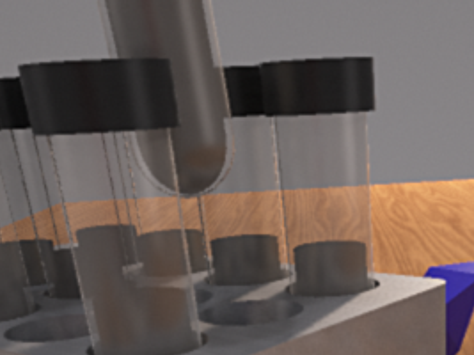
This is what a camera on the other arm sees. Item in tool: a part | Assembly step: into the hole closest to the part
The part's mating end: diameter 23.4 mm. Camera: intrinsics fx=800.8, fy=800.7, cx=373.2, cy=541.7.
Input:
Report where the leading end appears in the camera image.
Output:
(193, 196)
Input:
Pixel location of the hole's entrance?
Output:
(250, 311)
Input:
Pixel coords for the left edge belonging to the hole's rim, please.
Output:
(196, 316)
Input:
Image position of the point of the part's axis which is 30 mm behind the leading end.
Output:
(163, 46)
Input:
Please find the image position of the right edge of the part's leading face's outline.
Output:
(203, 195)
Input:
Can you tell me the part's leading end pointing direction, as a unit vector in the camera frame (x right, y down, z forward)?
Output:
[0.11, 0.86, 0.50]
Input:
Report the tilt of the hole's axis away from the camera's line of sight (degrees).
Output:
77 degrees
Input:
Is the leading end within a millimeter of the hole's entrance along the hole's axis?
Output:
No
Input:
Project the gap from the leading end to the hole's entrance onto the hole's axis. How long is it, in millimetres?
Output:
27.2 mm
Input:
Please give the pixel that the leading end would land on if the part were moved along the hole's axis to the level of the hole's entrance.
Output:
(210, 314)
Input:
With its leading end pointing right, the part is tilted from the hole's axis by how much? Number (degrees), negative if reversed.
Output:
3
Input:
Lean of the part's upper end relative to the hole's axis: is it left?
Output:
Yes
